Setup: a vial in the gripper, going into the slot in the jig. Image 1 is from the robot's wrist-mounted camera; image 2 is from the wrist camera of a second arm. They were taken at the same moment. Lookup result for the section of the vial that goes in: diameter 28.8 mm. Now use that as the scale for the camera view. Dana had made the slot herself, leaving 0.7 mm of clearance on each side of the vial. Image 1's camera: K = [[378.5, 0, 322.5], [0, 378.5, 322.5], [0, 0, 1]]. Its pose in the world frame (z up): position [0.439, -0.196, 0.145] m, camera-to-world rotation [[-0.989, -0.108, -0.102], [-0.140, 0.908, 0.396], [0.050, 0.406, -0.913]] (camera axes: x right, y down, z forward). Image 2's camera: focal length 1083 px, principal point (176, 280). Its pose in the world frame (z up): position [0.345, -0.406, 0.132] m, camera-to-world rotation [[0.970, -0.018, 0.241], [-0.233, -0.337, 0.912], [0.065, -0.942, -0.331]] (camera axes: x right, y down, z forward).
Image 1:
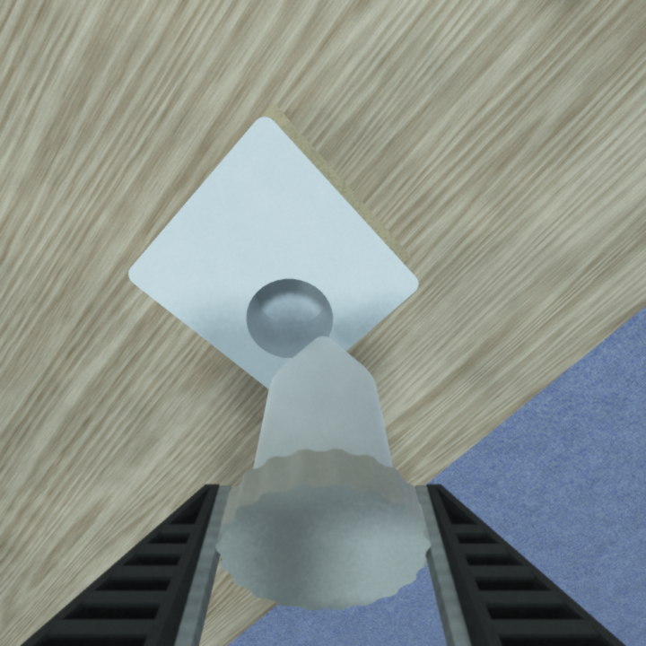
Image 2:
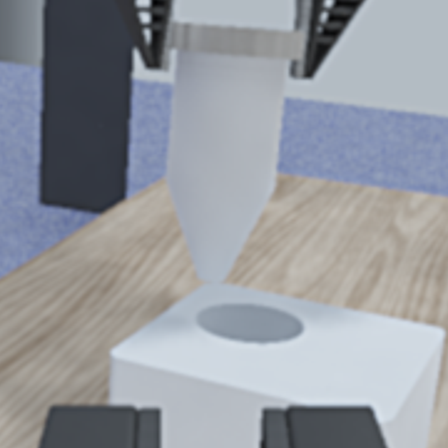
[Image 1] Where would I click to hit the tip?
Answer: (323, 345)

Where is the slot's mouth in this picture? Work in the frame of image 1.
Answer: (289, 320)

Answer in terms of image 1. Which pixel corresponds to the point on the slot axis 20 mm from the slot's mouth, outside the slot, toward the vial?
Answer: (287, 346)

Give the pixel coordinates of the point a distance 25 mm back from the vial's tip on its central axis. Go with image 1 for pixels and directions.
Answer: (323, 395)

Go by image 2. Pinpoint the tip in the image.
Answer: (211, 278)

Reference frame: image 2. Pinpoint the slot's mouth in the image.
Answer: (249, 322)

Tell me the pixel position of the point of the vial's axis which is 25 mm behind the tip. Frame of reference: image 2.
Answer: (219, 187)

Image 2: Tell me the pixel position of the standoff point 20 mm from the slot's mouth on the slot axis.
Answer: (256, 253)

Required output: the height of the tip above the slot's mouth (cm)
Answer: 1.2

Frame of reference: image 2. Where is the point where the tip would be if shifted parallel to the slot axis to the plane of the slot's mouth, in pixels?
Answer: (207, 320)

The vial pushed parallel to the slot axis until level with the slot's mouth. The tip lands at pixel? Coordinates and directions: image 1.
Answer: (321, 329)

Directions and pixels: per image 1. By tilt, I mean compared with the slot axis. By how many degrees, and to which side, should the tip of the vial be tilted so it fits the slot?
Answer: 3° to the left

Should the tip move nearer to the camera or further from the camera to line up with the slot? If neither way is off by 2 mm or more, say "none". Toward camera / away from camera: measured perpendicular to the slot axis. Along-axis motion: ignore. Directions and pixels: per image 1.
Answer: nearer

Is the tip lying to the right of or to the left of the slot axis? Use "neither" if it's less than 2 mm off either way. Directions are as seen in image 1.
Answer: right

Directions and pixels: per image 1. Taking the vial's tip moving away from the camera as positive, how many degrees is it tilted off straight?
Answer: -5°

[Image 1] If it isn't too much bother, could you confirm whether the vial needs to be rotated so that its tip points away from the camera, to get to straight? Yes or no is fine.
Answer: Yes

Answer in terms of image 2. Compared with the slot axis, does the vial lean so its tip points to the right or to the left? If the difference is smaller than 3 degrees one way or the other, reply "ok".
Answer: ok
